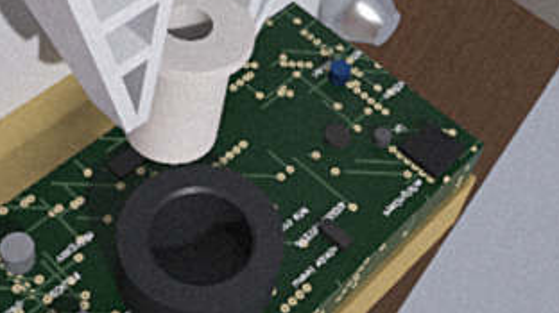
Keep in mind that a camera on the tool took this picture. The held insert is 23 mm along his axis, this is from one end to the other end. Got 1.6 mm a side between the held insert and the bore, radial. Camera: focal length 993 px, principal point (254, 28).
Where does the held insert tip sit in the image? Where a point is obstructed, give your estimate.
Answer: (170, 127)

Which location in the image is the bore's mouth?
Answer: (201, 234)

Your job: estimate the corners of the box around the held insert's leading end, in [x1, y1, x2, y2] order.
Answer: [124, 93, 216, 163]

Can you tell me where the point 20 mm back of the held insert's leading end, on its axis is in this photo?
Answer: (185, 37)

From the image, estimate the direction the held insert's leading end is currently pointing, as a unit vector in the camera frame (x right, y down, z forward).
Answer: [-0.17, 0.73, 0.66]

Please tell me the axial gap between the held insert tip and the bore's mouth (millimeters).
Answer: 21.7 mm

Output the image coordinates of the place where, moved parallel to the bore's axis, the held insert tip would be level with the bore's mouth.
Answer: (164, 200)

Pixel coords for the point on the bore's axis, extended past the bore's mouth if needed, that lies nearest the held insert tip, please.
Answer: (210, 163)

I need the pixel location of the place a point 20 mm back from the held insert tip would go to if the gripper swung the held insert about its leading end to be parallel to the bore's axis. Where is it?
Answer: (177, 45)

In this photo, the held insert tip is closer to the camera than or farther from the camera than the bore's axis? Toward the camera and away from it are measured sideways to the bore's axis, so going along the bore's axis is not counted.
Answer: farther

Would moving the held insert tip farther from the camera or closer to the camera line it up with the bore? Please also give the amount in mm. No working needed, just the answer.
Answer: closer, 6.2 mm

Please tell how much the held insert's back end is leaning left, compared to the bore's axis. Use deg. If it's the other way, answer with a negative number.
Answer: -3

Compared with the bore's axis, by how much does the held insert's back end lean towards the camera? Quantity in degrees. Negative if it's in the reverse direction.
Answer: -5
